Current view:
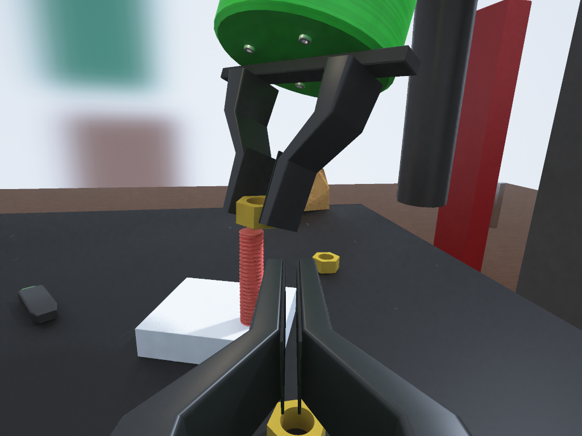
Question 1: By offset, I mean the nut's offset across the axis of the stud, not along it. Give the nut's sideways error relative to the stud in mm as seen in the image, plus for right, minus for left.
+4 mm

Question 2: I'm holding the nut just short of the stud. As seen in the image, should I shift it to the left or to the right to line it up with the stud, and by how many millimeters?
To the left, 4 mm
